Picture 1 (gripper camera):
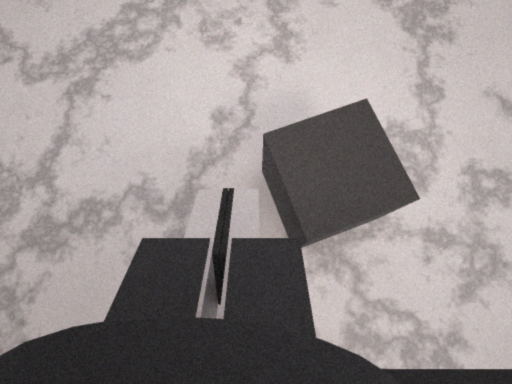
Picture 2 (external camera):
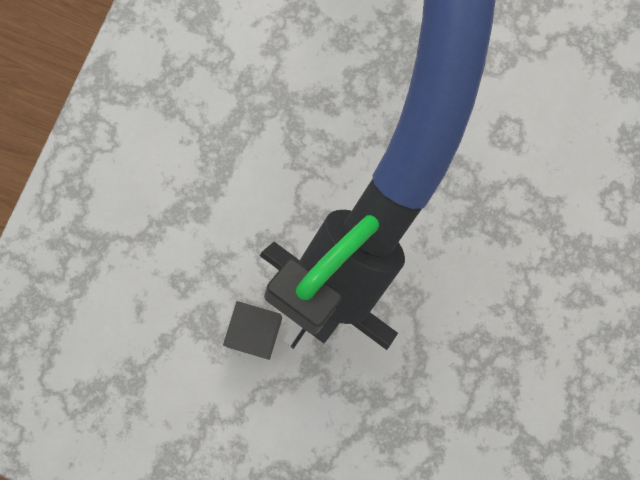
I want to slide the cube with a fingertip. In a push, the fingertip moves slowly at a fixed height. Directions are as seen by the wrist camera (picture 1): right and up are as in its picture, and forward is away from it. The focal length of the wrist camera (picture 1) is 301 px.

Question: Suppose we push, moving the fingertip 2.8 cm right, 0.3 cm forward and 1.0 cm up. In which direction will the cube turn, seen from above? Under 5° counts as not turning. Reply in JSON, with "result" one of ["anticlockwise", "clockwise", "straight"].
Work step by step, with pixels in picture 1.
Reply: The push goes from [230, 212] to [307, 184].
In picture 1, it goes mostly right.
The center of mass is at [326, 182]. Projected to the push's height, it's at [333, 173].
The push's line passes through the center of mass.
Pushing right, through the center of mass, slides it with almost no turn.
Answer: {"result": "straight"}
